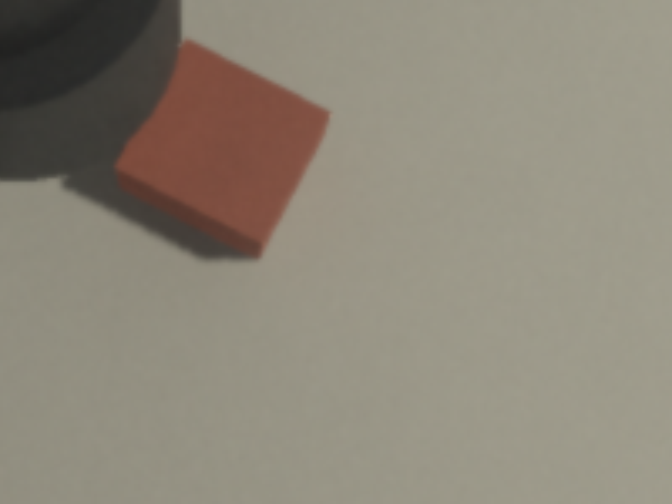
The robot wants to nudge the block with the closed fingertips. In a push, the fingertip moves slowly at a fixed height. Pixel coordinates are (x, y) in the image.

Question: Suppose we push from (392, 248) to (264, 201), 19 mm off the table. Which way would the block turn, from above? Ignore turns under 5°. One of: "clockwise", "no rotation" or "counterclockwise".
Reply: clockwise
